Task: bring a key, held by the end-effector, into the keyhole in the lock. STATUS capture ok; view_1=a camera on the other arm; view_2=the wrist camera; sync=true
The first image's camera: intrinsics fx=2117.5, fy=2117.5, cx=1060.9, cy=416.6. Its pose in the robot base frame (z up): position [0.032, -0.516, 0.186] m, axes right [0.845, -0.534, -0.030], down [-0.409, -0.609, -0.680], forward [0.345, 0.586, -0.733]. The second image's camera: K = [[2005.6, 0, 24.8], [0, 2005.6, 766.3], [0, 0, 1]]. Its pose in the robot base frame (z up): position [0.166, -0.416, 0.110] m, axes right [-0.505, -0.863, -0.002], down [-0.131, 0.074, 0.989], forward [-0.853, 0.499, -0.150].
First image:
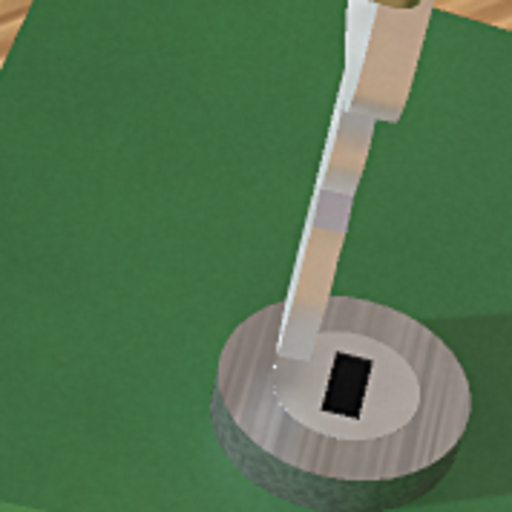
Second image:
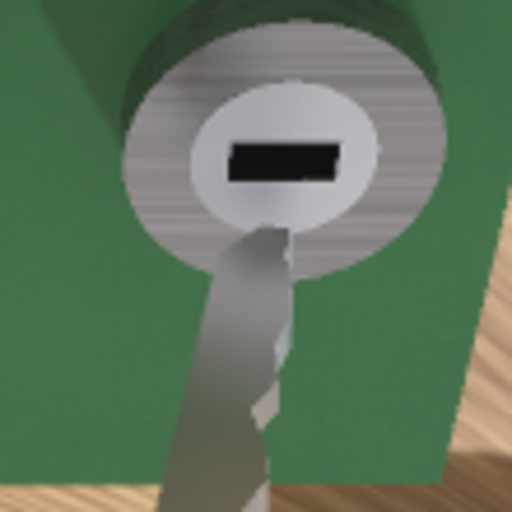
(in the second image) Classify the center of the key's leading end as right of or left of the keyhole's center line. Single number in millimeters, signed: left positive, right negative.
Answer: 1.1
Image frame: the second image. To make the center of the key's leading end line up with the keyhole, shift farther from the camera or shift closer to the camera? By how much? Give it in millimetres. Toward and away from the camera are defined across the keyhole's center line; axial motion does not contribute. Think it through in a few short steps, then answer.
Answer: The second image: tip at [275, 242], keyhole at [283, 160]
The first image: tip at [294, 351], keyhole at [347, 385]
Let g be the gap along the axis, d the offset away from the second image's camera, and s the offset to the right in the second image
s ≈ -1.1 mm
In the second image it looks 5.4 mm out along the axis: 0.64 g + 0.77 d = 5.4
In the first image it looks -5.2 mm across the axis (right is positive): -0.98 d + 0.19 s = -5.2
Solving: g = 2.3 mm, d = 5.1 mm
=> Closer, 5.1 mm
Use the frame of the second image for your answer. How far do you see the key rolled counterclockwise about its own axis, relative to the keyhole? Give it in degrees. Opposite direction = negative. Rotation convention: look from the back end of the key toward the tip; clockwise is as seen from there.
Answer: 7
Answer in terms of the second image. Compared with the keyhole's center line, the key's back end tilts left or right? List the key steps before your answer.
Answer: Tip at [275, 242]
20 mm back along its center line: [229, 446]
If it were straight, that would be at [295, 452]
The difference has a component of 65.1 px left
At about 15.53 px/mm, that's 65.1 / 15.53 = 4.2 mm
Its back end leans asin(4.2 / 20) = 12° that way, so its tip points right
=> Left
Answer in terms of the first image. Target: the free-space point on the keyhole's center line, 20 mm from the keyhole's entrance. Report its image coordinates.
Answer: [390, 233]
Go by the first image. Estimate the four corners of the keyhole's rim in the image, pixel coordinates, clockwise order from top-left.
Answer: [336, 351], [373, 360], [358, 420], [320, 410]
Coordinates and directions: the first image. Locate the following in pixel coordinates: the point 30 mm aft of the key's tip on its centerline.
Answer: [368, 64]
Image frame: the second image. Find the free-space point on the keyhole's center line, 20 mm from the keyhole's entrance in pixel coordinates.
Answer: [304, 368]
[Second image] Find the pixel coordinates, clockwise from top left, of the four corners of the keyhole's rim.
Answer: [230, 140], [341, 140], [335, 180], [227, 180]
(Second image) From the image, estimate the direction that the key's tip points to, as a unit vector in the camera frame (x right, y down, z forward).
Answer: [0.22, -0.81, 0.55]
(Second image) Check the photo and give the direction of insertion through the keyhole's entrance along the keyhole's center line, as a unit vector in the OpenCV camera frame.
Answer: [0.01, -0.83, 0.56]
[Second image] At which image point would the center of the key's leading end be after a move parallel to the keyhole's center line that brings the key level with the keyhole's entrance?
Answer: [273, 219]
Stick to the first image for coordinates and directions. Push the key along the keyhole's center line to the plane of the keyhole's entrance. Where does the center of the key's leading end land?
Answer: [289, 369]
